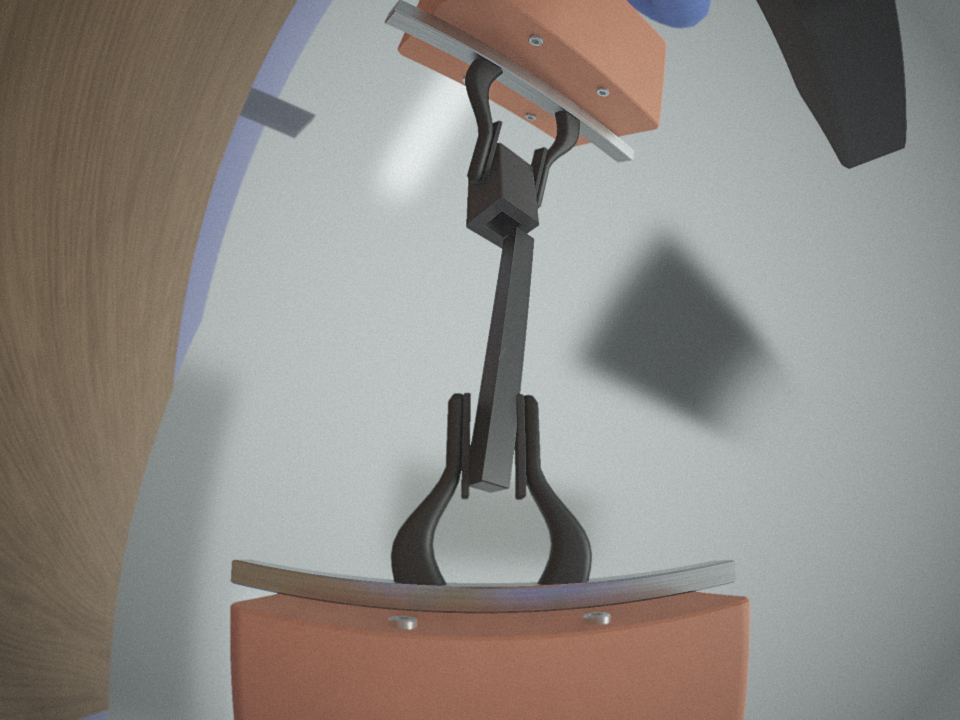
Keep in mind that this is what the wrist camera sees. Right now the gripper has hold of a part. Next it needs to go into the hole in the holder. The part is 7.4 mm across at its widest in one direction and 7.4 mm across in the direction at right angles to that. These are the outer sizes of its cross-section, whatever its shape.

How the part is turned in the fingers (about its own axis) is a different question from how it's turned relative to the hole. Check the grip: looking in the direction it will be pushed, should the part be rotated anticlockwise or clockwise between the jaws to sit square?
It should be rotated anticlockwise between the jaws.
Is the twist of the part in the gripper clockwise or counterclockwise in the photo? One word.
clockwise
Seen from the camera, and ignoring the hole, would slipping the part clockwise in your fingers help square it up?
No
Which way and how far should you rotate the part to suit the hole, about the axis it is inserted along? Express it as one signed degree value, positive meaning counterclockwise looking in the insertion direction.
-8°
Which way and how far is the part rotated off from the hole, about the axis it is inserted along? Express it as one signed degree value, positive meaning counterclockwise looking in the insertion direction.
+8°
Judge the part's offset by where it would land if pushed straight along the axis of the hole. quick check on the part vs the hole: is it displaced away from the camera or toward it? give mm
away from the camera, 5.0 mm
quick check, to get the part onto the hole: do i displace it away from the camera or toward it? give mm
toward the camera, 5.0 mm
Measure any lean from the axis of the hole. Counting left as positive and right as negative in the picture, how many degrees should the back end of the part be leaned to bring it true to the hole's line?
-7°
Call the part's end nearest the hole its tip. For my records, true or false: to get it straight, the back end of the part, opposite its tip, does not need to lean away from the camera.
False
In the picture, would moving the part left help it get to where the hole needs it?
Yes
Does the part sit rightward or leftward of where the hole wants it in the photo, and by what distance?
Rightward, 5.1 mm
